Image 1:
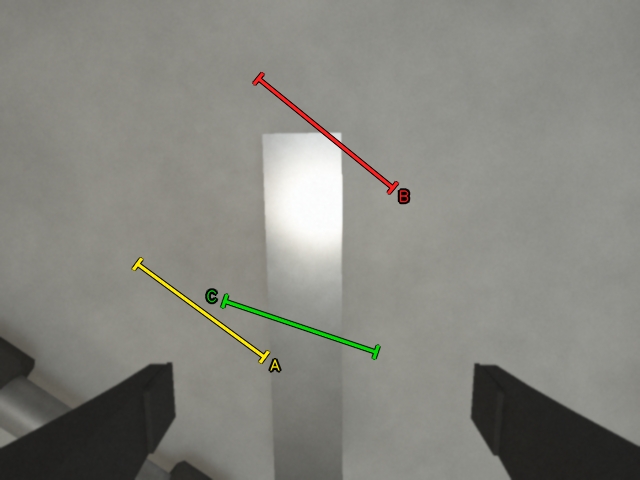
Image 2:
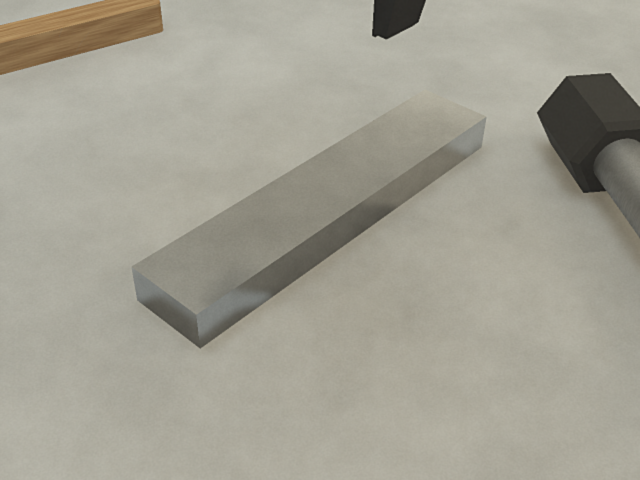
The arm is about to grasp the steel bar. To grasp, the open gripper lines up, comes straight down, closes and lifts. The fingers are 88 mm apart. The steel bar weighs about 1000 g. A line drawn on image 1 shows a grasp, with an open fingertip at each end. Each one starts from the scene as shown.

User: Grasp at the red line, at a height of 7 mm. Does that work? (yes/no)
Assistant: no

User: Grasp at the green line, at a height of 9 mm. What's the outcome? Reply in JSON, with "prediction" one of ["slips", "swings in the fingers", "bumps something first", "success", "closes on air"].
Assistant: {"prediction": "swings in the fingers"}

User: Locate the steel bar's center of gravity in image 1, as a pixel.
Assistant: (306, 313)
